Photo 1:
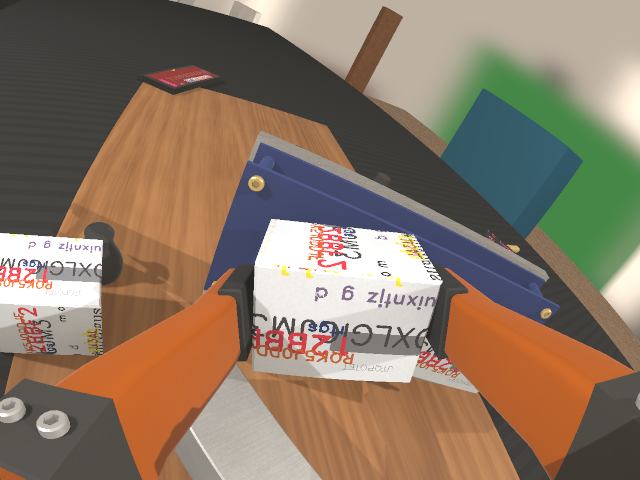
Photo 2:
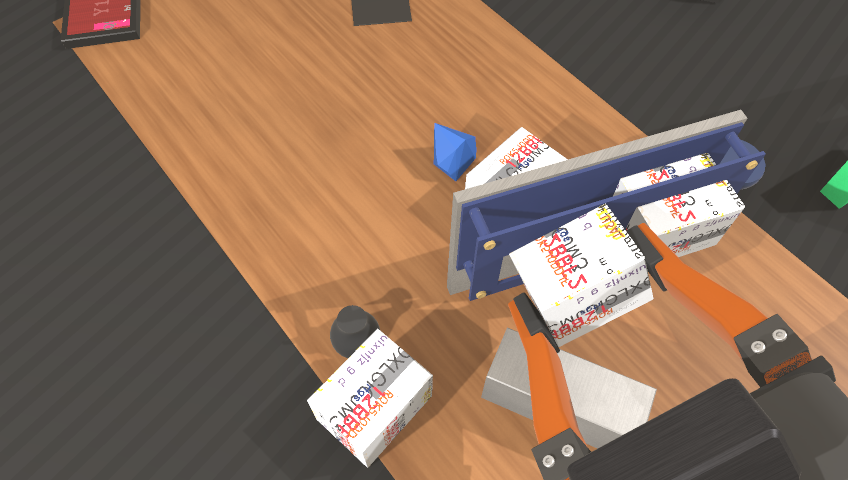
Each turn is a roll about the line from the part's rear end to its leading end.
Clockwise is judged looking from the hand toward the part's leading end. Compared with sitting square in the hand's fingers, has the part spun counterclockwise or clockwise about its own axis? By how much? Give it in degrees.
clockwise, 7°

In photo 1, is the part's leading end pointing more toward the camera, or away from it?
away

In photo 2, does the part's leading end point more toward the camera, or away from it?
away

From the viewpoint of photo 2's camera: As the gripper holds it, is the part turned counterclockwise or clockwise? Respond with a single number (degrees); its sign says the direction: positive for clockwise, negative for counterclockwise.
7

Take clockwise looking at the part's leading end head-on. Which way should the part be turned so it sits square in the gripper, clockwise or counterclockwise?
clockwise
